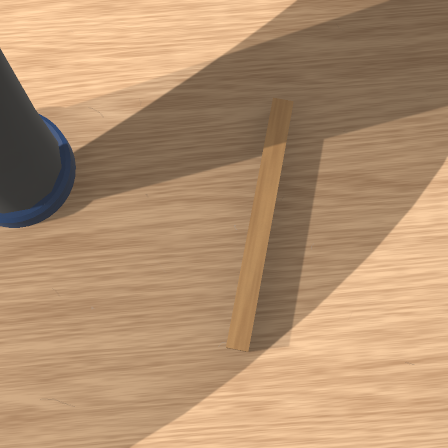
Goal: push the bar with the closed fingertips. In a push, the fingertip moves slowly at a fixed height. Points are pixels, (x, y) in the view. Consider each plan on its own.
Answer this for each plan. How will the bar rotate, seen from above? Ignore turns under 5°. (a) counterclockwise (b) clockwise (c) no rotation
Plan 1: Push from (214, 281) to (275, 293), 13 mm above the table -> a
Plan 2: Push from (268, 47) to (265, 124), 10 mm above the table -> c
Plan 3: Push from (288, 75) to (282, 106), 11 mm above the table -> c
